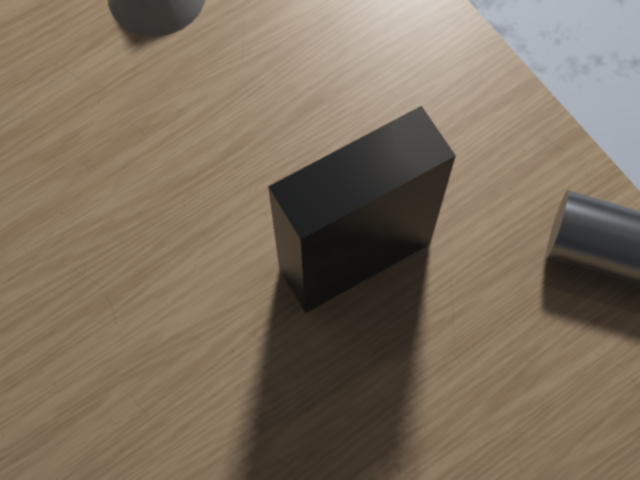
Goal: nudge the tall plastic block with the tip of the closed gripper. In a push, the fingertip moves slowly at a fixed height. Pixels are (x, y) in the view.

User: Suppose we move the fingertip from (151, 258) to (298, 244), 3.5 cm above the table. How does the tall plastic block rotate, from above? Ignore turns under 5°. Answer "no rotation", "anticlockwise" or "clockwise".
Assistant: no rotation
